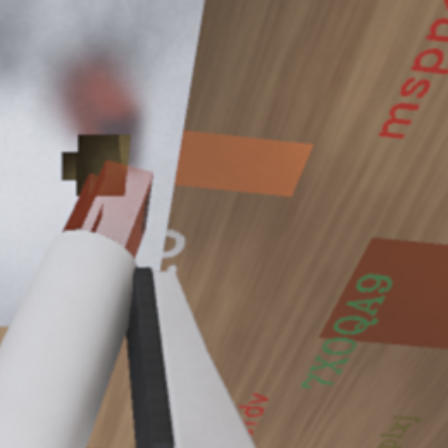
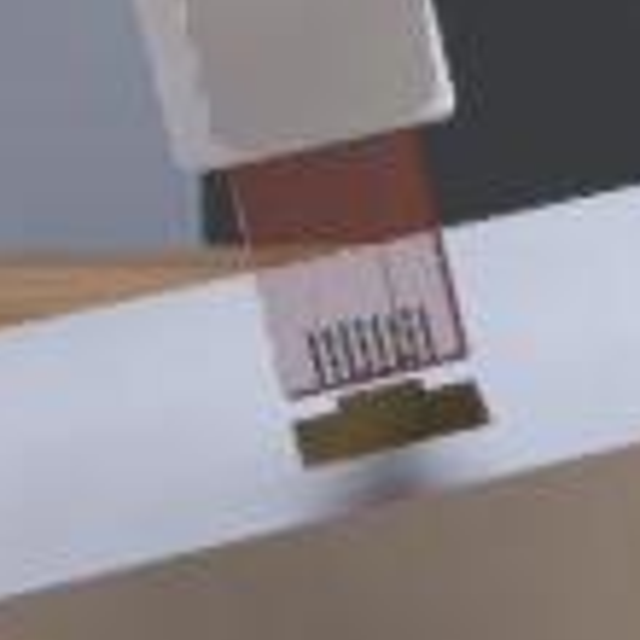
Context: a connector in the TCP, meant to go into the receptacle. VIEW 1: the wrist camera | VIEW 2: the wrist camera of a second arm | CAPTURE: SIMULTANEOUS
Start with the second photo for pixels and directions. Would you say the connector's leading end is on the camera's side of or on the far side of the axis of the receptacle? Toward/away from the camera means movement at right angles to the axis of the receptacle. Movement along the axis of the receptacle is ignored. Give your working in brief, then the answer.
The second photo: leading end at [376, 376], receptacle at [391, 423]
The first photo: leading end at [127, 194], receptacle at [102, 166]
Let g be the gap along the axis, d the offset away from the second photo's camera, and s the offset to the right in the second photo
s ≈ -0.3 mm
In the second photo it looks 3.1 mm out along the axis: 0.9 g + 0.44 d = 3.1
In the first photo it looks 3.2 mm across the axis (right is positive): -0.99 d + 0.17 s = 3.2
Solving: g = 5.0 mm, d = -3.3 mm
Final answer: Camera's side
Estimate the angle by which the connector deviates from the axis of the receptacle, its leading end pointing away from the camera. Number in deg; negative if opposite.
-20
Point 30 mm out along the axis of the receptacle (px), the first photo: [115, 349]
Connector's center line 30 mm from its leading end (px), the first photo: [51, 378]
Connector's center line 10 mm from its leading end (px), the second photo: [338, 222]
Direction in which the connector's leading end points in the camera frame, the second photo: [0.21, 0.97, 0.14]
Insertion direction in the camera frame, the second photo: [0.10, 0.88, 0.46]
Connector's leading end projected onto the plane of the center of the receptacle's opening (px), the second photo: [390, 446]
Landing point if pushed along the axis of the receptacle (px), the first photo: [124, 169]
